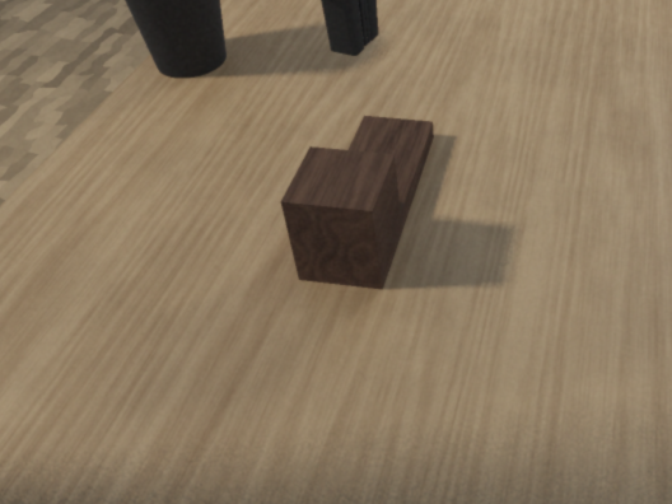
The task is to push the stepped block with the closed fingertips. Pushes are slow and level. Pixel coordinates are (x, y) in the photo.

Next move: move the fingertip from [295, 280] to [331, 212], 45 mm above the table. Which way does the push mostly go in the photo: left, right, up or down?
up

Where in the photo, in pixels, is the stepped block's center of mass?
[358, 200]

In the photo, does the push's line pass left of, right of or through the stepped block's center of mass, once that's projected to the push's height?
Through it

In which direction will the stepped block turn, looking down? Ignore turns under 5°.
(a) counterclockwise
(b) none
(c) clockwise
b
